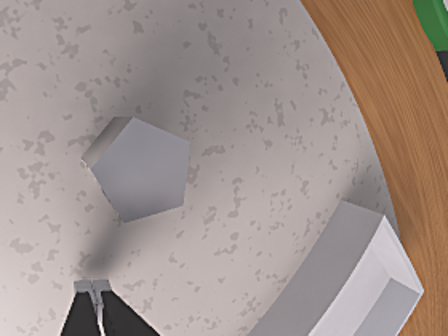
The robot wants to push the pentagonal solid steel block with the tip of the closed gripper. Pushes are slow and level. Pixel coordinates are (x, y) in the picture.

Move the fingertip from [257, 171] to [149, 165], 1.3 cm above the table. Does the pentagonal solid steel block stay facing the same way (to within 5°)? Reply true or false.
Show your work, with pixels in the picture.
In the picture, it goes mostly left.
The center of mass is at [133, 165].
The push's line passes through the center of mass.
Pushing left, through the center of mass, slides it with almost no turn.
Answer: true
